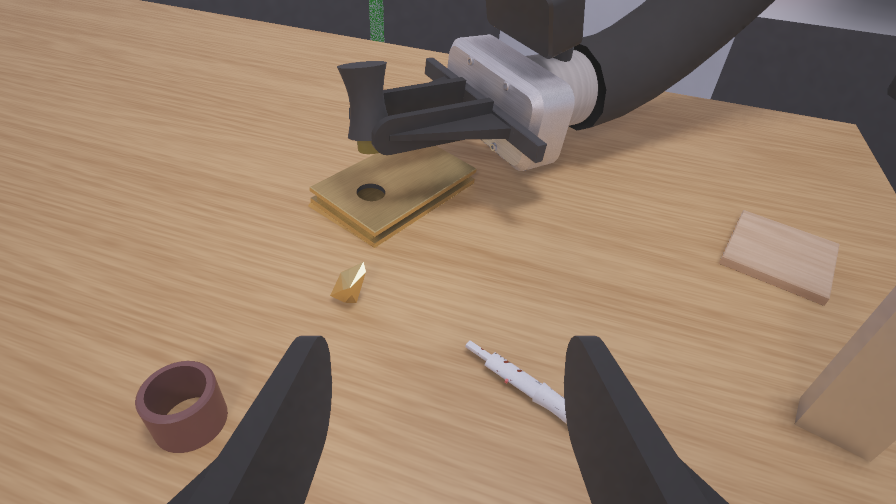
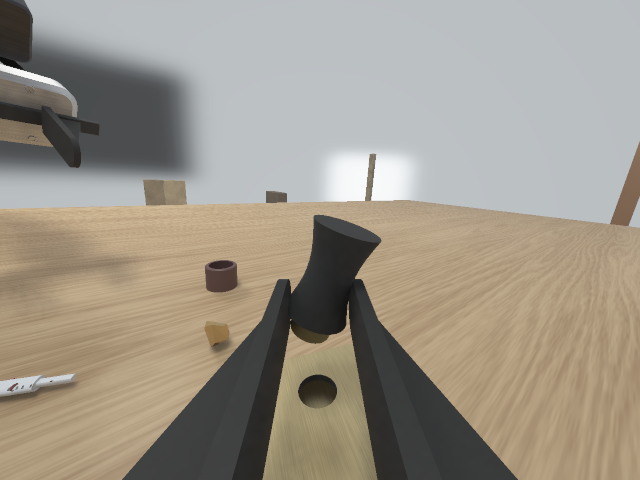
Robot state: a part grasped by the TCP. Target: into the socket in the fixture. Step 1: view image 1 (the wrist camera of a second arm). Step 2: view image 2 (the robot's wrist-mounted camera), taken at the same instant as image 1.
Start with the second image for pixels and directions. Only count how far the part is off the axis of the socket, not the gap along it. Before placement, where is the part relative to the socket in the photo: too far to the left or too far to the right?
It's too far to the left.
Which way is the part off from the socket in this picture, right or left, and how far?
Left, 2.5 mm
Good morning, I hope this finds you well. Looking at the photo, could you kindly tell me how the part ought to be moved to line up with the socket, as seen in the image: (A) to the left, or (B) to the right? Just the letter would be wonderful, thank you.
B
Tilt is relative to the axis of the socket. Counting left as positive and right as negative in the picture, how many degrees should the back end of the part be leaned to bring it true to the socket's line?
19°
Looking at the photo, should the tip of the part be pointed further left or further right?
It should be pointed further right.
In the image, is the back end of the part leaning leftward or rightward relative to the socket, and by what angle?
Rightward, 19°
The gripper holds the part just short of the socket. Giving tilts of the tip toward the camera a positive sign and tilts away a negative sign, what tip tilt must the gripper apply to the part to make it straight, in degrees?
+2°
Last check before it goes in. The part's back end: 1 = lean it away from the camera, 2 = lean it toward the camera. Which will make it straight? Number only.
1
